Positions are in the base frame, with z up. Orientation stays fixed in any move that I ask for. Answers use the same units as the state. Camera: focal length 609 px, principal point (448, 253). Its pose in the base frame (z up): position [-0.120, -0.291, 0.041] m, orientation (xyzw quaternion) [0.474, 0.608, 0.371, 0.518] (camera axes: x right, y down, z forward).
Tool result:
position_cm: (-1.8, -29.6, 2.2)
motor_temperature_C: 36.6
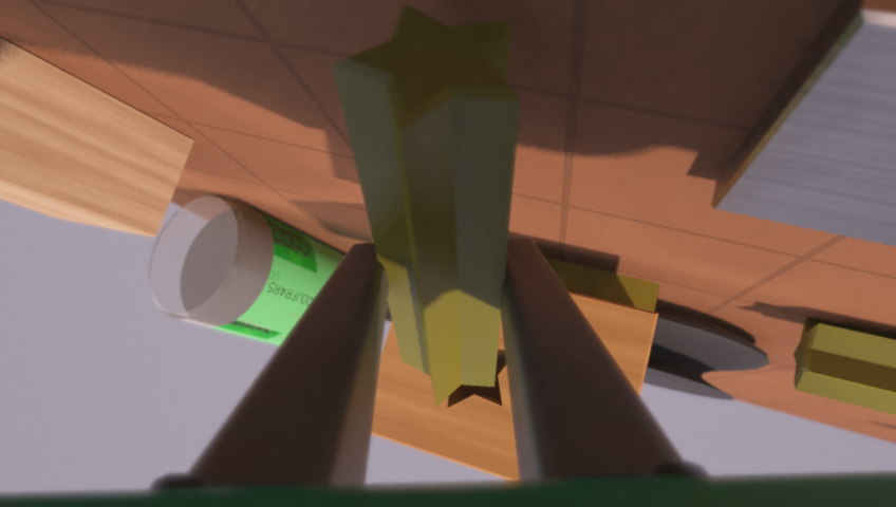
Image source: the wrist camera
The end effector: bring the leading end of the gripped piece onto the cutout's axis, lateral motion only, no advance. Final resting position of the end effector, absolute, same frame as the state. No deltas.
(-1.8, -29.6, 2.2)
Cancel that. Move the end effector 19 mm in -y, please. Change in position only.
(0.0, -1.9, 0.0)
